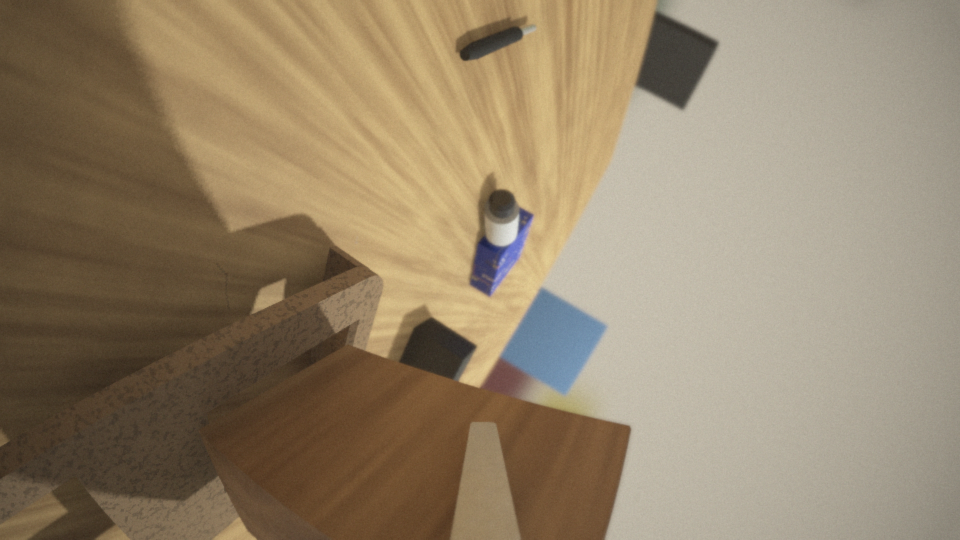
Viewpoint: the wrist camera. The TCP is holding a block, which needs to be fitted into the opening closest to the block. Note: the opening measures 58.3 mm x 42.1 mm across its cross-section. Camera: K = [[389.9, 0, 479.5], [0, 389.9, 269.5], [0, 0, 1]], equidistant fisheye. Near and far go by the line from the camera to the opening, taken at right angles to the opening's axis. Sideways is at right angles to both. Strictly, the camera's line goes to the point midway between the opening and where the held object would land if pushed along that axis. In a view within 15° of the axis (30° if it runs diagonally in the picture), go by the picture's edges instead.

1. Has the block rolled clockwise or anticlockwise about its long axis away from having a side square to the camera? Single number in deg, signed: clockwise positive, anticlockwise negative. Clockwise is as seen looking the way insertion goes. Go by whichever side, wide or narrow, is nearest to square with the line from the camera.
32.7

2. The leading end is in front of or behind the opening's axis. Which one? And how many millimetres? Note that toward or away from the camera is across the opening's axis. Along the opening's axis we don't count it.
In front, 3 mm

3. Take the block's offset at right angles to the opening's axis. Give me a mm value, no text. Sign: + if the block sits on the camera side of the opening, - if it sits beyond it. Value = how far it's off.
3

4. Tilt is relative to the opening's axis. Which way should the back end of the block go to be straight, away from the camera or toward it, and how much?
Away from the camera, 21.2 degrees.

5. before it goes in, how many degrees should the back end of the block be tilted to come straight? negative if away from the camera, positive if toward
-21.2°

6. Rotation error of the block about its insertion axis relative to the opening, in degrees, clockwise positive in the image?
+1.6

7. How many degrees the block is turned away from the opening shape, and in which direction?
1.6° clockwise

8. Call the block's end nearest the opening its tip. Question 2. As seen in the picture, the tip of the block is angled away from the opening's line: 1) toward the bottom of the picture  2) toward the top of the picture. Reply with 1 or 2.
1

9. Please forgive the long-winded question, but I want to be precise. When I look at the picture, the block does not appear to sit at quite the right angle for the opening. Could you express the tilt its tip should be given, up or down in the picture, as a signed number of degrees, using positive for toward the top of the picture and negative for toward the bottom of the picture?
+8.2°

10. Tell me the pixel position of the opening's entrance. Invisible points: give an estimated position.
(288, 408)

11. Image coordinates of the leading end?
(294, 436)

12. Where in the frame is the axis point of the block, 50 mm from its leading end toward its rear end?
(433, 511)

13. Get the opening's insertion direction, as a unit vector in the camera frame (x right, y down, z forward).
[-0.84, -0.50, 0.22]

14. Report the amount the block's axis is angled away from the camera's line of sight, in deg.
48.4°

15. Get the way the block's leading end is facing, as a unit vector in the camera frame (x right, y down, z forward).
[-0.90, -0.15, 0.41]

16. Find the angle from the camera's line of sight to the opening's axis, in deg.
66.1°

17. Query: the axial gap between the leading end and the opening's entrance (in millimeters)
9 mm

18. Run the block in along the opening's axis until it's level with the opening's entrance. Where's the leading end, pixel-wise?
(274, 418)

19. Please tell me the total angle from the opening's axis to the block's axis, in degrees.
22.7°
